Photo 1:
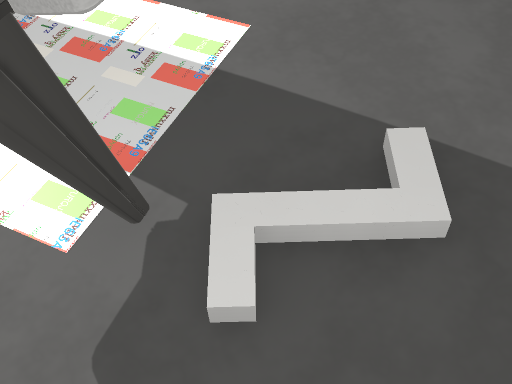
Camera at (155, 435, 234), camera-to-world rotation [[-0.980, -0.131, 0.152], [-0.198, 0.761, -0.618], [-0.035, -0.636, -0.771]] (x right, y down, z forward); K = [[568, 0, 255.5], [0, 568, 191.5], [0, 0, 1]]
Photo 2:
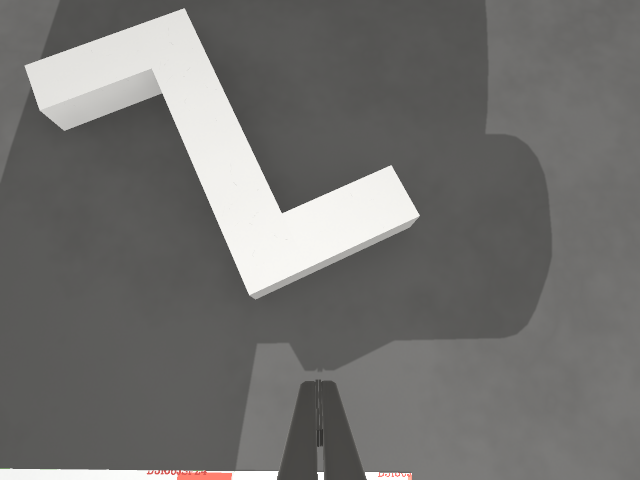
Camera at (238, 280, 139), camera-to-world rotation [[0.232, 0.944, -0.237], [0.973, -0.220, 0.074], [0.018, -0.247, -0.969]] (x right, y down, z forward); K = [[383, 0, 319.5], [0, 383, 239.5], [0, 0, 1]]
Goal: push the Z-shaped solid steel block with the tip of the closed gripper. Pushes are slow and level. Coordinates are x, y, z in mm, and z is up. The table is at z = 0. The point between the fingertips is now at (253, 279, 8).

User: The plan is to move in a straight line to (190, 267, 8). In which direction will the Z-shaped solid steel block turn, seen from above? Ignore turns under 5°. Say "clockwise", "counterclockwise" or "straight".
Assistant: straight

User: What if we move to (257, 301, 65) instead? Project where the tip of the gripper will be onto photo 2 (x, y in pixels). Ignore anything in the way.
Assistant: (450, 419)

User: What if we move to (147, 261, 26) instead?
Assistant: (195, 81)
